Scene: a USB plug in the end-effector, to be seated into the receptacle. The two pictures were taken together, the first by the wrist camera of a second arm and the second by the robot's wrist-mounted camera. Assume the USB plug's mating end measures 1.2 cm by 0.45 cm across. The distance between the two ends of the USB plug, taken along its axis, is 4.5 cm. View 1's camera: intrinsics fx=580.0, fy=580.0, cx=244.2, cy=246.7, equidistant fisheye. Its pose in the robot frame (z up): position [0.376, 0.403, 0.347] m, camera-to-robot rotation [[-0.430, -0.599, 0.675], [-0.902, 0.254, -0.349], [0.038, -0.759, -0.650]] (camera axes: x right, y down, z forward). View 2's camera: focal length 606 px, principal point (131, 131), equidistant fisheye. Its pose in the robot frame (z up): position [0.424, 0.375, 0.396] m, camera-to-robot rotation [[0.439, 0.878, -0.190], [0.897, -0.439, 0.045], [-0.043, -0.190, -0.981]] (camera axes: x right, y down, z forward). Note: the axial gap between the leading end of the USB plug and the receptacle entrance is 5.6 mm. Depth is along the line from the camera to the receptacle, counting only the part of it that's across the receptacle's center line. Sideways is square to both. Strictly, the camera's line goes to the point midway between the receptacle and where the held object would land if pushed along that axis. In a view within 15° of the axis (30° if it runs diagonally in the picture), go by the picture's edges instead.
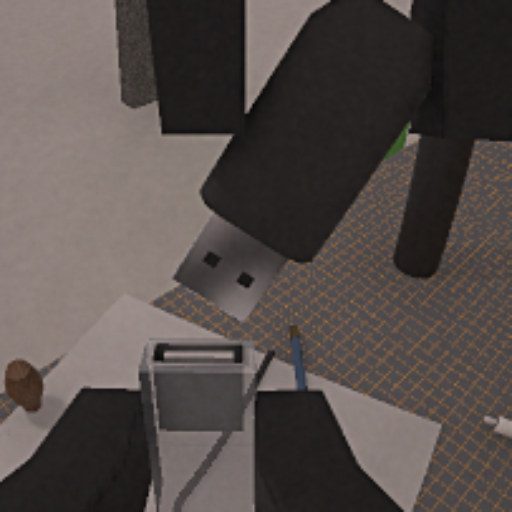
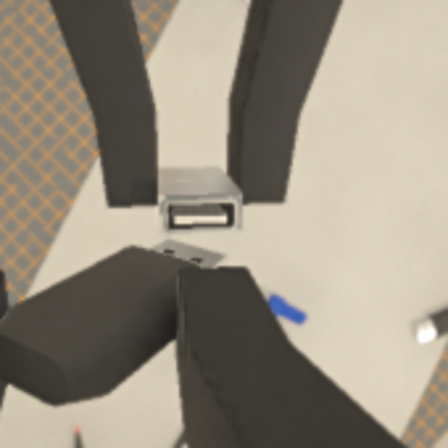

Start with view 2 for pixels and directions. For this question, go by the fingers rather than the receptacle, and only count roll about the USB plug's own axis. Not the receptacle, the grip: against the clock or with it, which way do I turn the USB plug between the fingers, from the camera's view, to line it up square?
against
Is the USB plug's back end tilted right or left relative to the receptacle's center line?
Left
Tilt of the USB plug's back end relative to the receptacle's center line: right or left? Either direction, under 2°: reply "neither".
Left
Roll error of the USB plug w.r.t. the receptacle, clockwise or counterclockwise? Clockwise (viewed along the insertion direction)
Clockwise
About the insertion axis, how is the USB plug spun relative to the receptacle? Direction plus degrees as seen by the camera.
CW 7.2°
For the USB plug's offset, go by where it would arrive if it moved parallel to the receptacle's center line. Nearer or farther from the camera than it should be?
farther
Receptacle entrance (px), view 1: (198, 353)
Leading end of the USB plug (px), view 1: (209, 296)
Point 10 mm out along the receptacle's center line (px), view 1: (195, 288)
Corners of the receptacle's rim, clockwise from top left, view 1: (156, 343), (243, 344), (243, 363), (151, 362)
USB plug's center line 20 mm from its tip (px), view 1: (287, 177)
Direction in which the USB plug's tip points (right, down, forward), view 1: [-0.52, 0.79, 0.31]
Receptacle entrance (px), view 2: (201, 215)
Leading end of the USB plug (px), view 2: (196, 257)
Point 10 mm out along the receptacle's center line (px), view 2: (207, 230)
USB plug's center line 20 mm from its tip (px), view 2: (137, 297)
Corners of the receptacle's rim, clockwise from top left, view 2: (167, 204), (234, 202), (233, 227), (168, 229)
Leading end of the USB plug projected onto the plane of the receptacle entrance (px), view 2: (193, 248)
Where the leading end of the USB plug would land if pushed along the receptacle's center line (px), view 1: (210, 329)
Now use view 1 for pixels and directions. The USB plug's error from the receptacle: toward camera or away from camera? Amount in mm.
Away from camera, 6.1 mm.
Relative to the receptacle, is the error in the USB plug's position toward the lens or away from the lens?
Away from the lens
